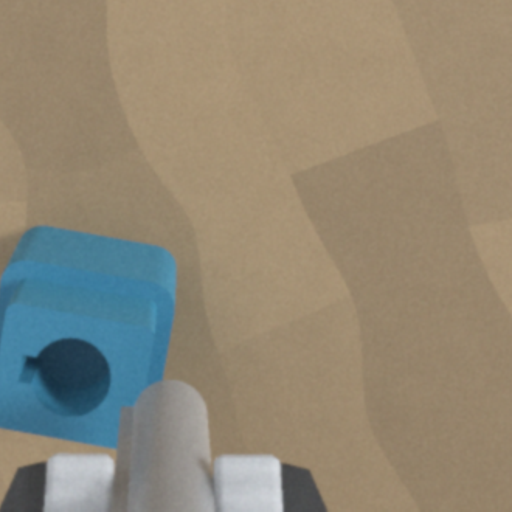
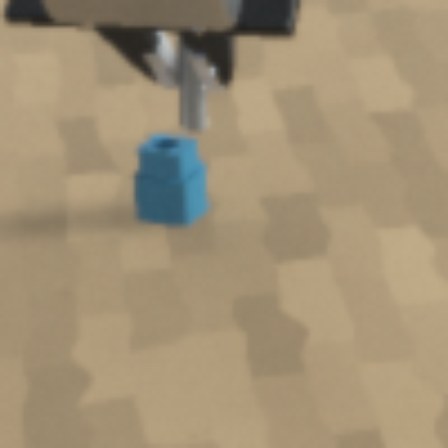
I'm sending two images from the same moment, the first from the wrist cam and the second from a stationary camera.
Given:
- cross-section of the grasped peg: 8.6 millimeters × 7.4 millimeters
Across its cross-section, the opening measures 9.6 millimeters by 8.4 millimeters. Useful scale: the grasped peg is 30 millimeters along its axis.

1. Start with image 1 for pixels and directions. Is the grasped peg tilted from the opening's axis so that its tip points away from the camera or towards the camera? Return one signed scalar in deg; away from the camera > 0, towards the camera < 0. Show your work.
Tip at (170, 415)
10 mm back along its center line: (170, 457)
If it were straight, that would be at (168, 459)
The difference has a component of 2.2 px towards the camera
At about 10.7 px/mm, that's 2.2 / 10.7 = 0.2 mm
Its rear end leans asin(0.2 / 10) = 1° that way, so its tip points away from the camera
So: +1

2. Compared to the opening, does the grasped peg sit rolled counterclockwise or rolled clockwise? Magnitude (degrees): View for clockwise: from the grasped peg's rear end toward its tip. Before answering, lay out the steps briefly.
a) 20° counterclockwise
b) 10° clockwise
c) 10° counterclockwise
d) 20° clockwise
Across its tip, its midline runs from (126, 415) to (213, 416)
Matched to the opening, that would run from (127, 408) to (212, 423)
So it's rolled about 10° counterclockwise
So: c

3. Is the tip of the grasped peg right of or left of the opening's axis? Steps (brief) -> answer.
Tip at (170, 415), opening at (70, 377)
Gap along the axis ≈ 6.7 mm
Pushed straight in, it lands at (171, 390)
Its miss has a component of 101.1 px right
Scale that way ≈ 9.57 px/mm
Offset = 101.1 / 9.57 = 10.6 mm
So: Right
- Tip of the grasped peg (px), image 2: (195, 127)
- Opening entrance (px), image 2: (167, 144)
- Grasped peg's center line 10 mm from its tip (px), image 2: (194, 97)
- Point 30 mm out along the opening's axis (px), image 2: (160, 55)
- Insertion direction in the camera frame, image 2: [0.10, 0.84, 0.54]
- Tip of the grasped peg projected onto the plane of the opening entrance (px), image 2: (197, 147)

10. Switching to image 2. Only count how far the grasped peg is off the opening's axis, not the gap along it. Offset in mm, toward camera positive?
4.6 mm

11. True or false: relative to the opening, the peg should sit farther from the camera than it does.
True
